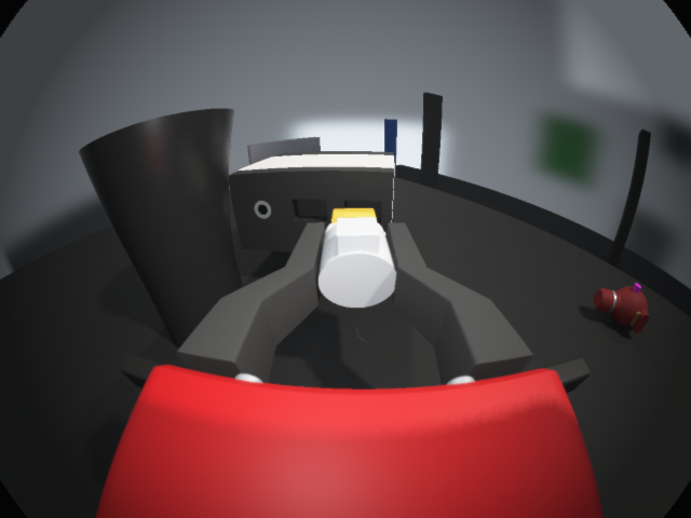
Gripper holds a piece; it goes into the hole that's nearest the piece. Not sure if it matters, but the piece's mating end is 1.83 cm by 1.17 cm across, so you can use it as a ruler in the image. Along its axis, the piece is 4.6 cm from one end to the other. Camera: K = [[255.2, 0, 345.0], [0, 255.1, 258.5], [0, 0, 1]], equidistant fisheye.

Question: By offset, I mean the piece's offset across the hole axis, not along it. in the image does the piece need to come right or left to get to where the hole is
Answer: right
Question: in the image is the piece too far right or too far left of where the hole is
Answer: too far left
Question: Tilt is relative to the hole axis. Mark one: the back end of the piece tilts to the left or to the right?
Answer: right
